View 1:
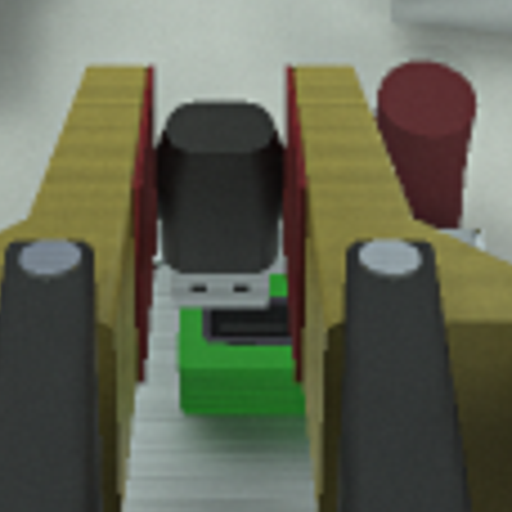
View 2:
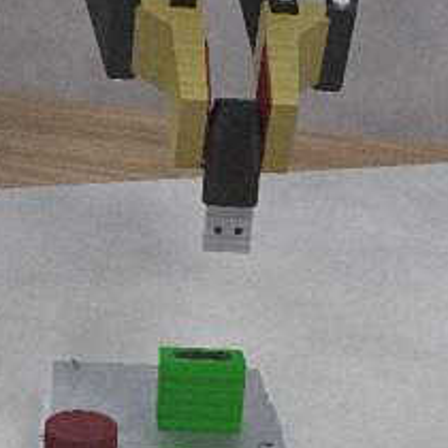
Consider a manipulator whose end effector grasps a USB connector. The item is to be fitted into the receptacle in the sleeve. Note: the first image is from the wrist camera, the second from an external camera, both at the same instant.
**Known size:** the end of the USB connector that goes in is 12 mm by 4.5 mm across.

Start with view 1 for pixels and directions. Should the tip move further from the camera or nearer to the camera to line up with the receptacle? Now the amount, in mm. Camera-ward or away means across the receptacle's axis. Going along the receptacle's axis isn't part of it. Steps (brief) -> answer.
View 1: tip at (220, 292), receptacle at (253, 320)
View 2: tip at (225, 250), receptacle at (202, 355)
Let g be the gap along the axis, d the offset away from view 1's camera, and s the offset to the right in view 1
s ≈ -4.6 mm
In view 1 it looks 3.1 mm out along the axis: 0.39 g + 0.92 d + 0.03 s = 3.1
In view 2 it looks 27.1 mm out along the axis: 0.96 g - 0.27 d - 0.01 s = 27.1
Solving: g = 26.1 mm, d = -7.5 mm
=> Further, 7.5 mm
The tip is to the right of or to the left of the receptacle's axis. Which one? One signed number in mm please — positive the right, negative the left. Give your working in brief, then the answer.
Tip at (220, 292), receptacle at (253, 320)
Gap along the axis ≈ 25.9 mm
Pushed straight in, it lands at (219, 371)
Its miss has a component of 31.9 px to the left
Scale that way ≈ 6.95 px/mm
Offset = 31.9 / 6.95 = 4.6 mm
=> -4.6
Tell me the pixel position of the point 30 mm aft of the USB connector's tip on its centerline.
(220, 166)
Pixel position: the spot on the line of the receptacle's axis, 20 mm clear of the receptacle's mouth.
(256, 258)
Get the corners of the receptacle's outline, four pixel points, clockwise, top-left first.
(210, 303), (295, 303), (297, 337), (209, 337)
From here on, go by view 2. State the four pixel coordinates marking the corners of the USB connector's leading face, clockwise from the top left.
(201, 247), (248, 249), (250, 254), (203, 251)
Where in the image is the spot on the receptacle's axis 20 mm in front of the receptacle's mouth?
(207, 279)
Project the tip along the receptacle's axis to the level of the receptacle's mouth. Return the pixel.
(218, 348)
